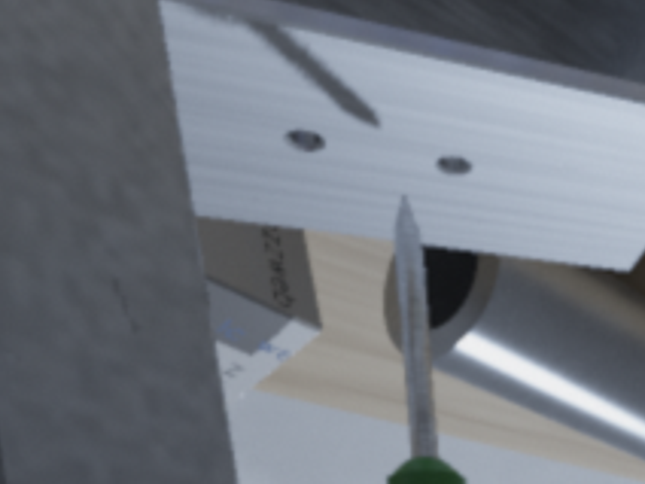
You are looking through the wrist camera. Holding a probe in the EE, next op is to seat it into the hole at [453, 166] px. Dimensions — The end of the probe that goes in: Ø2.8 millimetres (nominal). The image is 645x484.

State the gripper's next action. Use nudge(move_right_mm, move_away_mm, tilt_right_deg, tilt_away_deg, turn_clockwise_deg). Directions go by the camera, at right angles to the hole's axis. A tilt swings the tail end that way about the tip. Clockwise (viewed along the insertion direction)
nudge(5.7, 3.5, 3, 0, 0)
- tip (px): [403, 195]
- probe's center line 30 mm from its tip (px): [425, 461]
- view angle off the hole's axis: 60°
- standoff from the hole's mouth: 6 mm
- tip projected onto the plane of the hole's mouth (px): [397, 146]
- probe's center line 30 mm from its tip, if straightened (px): [439, 460]
